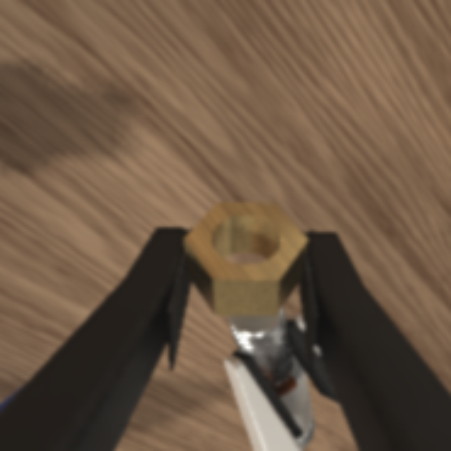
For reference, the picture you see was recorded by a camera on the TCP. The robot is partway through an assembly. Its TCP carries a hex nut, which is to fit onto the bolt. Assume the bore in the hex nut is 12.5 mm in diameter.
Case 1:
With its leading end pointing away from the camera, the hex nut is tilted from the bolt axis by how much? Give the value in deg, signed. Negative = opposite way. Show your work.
Leading end at [245, 276]
10 mm back along its center line: [246, 239]
If it were straight, that would be at [237, 247]
The difference has a component of 5.5 px farther from the camera
At about 4.55 px/mm, that's 5.5 / 4.55 = 1.2 mm
Its rear end leans asin(1.2 / 10) = 7° that way, so its leading end points closer to the camera
Answer: -7
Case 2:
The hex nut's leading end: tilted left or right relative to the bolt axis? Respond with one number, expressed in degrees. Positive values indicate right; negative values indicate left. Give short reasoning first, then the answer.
Leading end at [245, 276]
10 mm back along its center line: [246, 239]
If it were straight, that would be at [237, 247]
The difference has a component of 10.5 px right
At about 5.61 px/mm, that's 10.5 / 5.61 = 1.9 mm
Its rear end leans asin(1.9 / 10) = 11° that way, so its leading end points left
Answer: -11
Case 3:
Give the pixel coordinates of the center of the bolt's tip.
[254, 310]
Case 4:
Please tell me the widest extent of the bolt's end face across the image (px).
55
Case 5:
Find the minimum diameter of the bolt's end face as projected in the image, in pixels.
48
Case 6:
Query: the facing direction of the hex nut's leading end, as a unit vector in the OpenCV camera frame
[-0.03, 0.69, 0.72]
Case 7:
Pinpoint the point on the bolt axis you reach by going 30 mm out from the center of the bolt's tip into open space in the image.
[231, 225]
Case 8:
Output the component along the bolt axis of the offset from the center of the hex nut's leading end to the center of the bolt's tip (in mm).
13.4
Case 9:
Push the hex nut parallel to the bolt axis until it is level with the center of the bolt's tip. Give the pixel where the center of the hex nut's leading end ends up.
[254, 310]
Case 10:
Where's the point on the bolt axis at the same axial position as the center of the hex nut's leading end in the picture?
[245, 276]
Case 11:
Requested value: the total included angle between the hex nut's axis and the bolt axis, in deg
13
